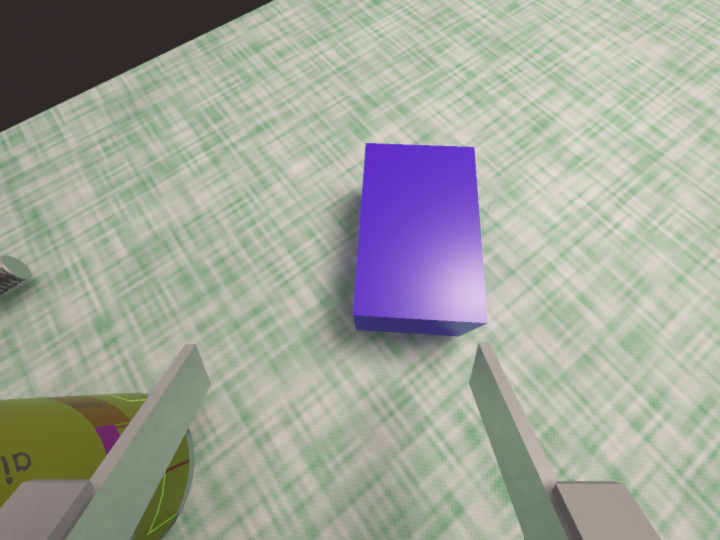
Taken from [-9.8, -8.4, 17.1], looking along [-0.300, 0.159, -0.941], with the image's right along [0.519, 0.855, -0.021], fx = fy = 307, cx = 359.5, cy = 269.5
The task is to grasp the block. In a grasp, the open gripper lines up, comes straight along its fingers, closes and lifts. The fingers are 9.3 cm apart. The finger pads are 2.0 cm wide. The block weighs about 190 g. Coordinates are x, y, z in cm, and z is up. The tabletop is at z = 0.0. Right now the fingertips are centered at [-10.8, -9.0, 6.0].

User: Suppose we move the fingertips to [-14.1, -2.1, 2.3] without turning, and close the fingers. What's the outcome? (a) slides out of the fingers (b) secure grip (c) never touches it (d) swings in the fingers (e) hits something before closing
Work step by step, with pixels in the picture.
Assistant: Open fingertips: [337, 241] and [514, 239]
Their height above the table: 2.3 cm
Way in: clear.
The fingers overlap it by 4.0 cm from their tips.
Width at the pads: 5.6 cm
Once gripped, the pads press on it head-on.
Weight: about 190 g
Center of mass: [413, 241]
The pads can hold that.
Answer: b
